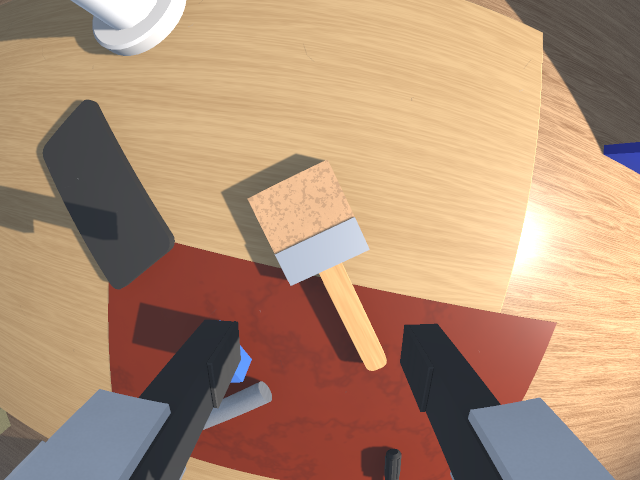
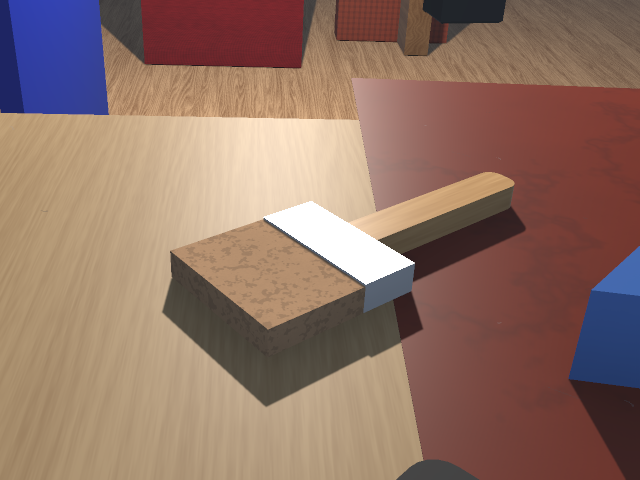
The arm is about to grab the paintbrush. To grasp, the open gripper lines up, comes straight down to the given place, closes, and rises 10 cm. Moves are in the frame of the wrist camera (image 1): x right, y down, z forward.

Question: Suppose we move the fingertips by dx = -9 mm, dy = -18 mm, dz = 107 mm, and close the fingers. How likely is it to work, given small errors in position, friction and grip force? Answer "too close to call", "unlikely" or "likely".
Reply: too close to call

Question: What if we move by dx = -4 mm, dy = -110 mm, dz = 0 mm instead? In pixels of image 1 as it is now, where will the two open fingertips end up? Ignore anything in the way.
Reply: (233, 100) and (390, 101)

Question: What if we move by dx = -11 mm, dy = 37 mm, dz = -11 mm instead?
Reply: (216, 421) and (377, 427)

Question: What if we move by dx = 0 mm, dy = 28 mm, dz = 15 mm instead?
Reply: (249, 382) and (391, 385)

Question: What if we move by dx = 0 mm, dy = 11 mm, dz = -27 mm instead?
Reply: (225, 388) and (416, 391)

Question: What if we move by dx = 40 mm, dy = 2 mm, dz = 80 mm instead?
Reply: (325, 309) and (429, 308)

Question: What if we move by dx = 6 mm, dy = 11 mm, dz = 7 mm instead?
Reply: (257, 358) and (409, 360)

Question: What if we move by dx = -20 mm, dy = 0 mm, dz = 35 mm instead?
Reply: (220, 320) and (351, 325)

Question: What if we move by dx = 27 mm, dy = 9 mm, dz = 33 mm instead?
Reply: (302, 339) and (432, 338)
